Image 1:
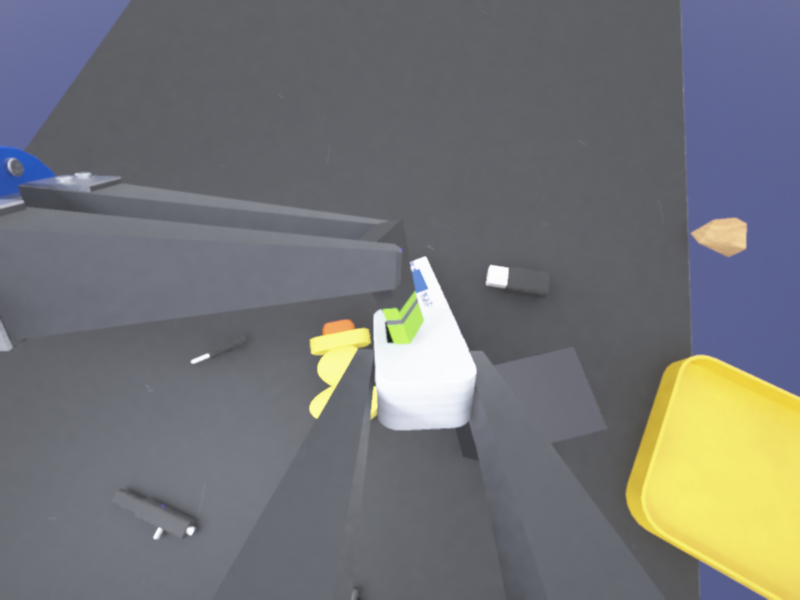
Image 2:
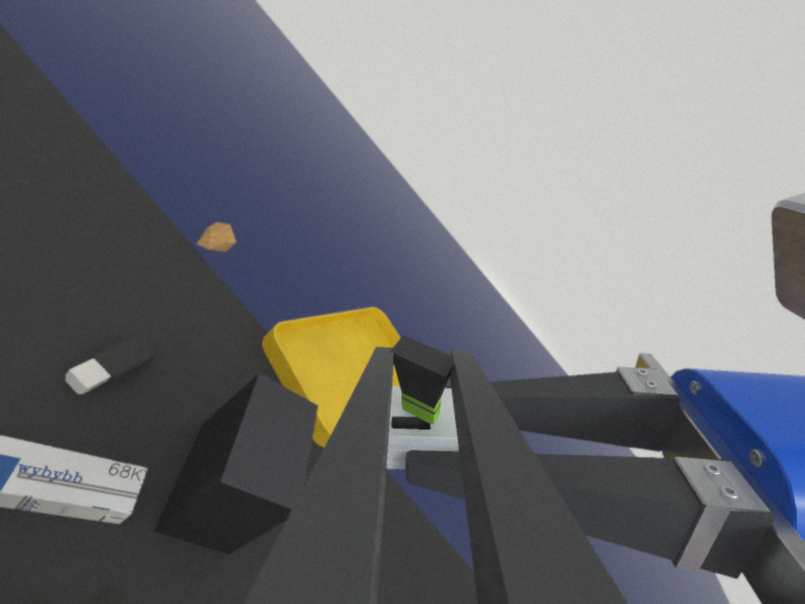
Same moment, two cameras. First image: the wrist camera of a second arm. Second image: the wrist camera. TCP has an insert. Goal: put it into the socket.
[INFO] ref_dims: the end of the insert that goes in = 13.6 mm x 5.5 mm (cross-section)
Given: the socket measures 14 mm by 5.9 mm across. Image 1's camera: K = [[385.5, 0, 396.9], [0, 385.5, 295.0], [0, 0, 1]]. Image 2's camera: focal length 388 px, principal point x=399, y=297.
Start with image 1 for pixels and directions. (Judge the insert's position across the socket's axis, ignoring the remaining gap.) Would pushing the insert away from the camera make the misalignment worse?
No

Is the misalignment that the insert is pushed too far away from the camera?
No

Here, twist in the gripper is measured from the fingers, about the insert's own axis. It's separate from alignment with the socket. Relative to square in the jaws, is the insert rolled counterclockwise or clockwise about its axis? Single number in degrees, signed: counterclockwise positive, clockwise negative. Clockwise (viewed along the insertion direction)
-28

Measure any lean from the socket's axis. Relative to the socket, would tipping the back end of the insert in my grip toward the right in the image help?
Yes

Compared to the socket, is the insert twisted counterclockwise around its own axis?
No

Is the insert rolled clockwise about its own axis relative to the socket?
Yes

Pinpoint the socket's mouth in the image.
x=395, y=331

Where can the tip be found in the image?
x=410, y=332

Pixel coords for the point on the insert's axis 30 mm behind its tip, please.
x=380, y=244

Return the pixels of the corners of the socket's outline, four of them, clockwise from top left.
x=385, y=321, x=402, y=321, x=406, y=342, x=387, y=343

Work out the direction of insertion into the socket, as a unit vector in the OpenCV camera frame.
[-0.01, 0.91, 0.42]

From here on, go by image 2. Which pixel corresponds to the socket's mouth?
x=410, y=422

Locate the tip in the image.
x=420, y=411

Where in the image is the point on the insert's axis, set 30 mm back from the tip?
x=422, y=361

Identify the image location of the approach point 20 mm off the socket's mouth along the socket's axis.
x=412, y=378

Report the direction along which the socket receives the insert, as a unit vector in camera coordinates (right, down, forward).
[-0.02, 0.90, 0.43]

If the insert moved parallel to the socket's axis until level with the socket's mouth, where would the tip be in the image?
x=420, y=414

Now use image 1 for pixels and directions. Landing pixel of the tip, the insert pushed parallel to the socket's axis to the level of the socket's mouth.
x=410, y=336

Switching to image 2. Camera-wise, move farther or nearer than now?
Nearer

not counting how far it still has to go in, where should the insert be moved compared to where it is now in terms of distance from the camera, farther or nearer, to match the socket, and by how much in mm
nearer, 4.6 mm
